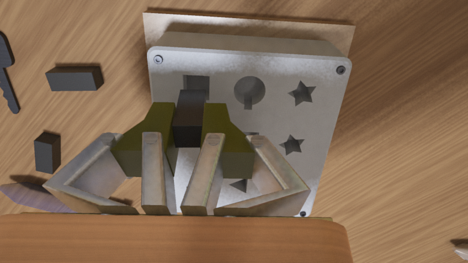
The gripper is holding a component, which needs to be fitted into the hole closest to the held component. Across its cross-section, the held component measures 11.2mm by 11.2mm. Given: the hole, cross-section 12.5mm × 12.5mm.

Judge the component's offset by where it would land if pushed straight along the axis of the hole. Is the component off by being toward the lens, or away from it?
Away from the lens, 2 mm.
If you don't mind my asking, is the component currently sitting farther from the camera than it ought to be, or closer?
farther
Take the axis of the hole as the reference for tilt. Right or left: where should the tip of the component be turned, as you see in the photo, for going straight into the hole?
right
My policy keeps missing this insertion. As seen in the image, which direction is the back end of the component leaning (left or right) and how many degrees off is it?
Right, 4 degrees
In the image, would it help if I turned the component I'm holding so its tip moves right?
Yes
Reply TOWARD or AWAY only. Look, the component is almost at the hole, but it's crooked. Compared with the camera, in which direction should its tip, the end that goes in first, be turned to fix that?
AWAY
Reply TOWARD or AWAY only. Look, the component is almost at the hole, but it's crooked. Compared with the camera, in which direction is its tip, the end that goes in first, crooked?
TOWARD
